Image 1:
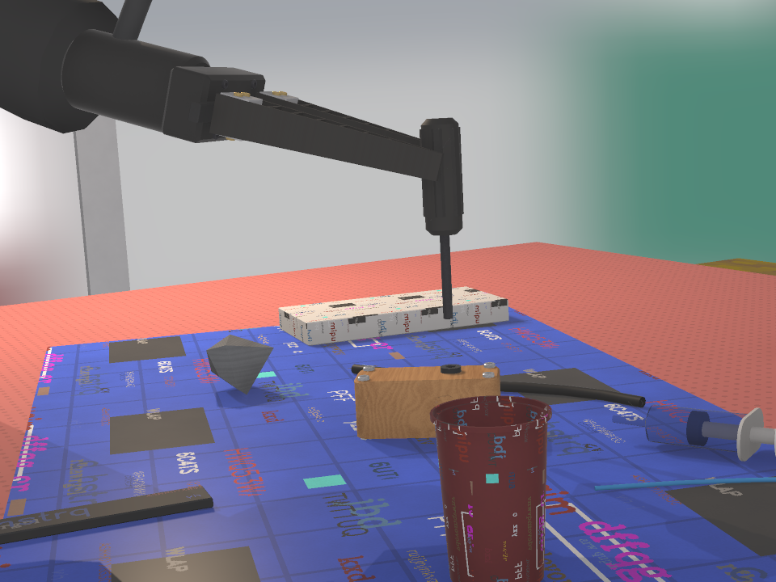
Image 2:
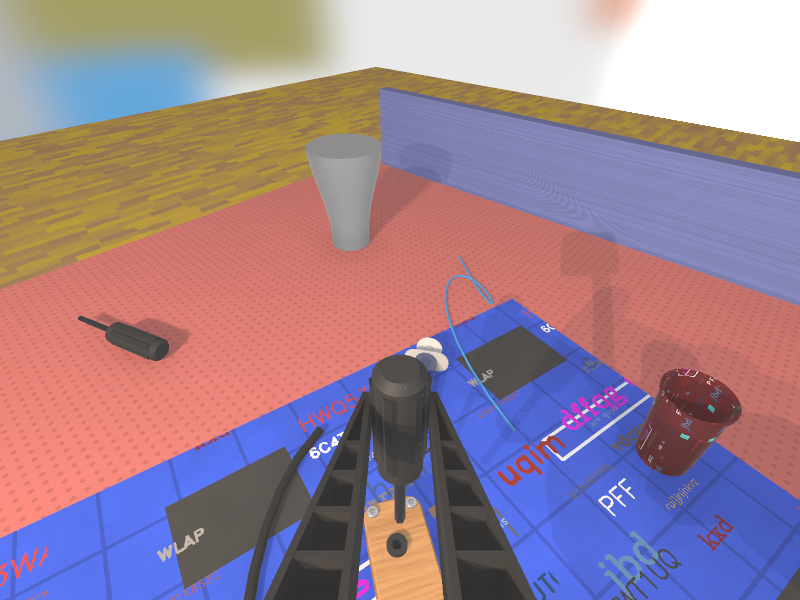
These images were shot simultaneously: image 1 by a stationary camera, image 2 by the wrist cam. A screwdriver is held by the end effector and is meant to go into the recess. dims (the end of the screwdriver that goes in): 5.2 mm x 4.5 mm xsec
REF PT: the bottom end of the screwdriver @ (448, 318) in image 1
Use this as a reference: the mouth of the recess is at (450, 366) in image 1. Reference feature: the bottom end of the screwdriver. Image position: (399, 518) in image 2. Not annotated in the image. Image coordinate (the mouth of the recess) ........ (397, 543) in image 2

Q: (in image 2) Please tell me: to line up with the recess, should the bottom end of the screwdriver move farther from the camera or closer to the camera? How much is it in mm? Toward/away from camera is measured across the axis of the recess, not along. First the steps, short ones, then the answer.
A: Image 2: leading end at (399, 518), recess at (397, 543)
Image 1: leading end at (448, 318), recess at (450, 366)
Let g be the gap along the axis, d the offset away from image 2's camera, and s the offset to the right in image 2
s ≈ 1.5 mm
In image 2 it looks 10.5 mm out along the axis: 0.39 g + 0.92 d - 0.01 s = 10.5
In image 1 it looks 25.3 mm out along the axis: 0.97 g - 0.07 d - 0.21 s = 25.3
Solving: g = 26.4 mm, d = 0.2 mm
Answer: 0.2 mm closer
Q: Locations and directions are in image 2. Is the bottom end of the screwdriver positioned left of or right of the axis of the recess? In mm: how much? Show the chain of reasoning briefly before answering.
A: Leading end at (399, 518), recess at (397, 543)
Gap along the axis ≈ 26.3 mm
Pushed straight in, it lands at (399, 543)
Its miss has a component of 2.9 px right
Scale that way ≈ 1.92 px/mm
Offset = 2.9 / 1.92 = 1.5 mm
Answer: 1.5 mm right
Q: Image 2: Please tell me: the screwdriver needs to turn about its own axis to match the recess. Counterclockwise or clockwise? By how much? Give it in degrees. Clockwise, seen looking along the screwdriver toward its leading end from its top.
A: 14° counterclockwise
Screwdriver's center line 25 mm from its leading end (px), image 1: (446, 271)
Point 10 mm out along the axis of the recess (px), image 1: (449, 348)
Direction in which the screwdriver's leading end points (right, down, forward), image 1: [0.05, 0.99, 0.16]
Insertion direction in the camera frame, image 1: [0.05, 0.99, 0.16]
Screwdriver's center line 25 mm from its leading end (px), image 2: (399, 492)
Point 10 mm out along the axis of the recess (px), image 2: (396, 534)
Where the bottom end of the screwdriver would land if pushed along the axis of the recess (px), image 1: (450, 367)
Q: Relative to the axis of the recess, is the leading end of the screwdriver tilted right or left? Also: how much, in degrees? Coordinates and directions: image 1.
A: 0°
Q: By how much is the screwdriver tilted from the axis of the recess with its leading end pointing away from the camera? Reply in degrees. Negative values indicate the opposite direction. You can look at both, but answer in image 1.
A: 0
